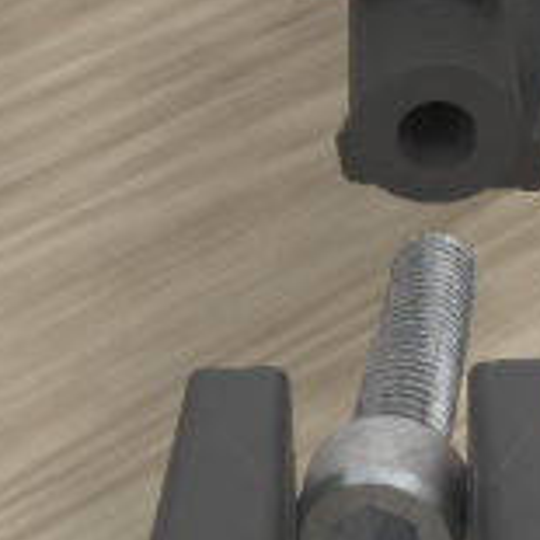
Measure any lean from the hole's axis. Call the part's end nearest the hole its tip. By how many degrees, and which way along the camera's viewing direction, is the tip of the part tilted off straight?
9° away from the camera

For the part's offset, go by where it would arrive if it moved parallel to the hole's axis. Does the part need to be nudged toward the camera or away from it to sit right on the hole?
Away from it

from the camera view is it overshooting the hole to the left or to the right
to the left

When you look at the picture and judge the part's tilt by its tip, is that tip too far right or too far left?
The tip is too far right.

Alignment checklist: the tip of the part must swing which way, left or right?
left
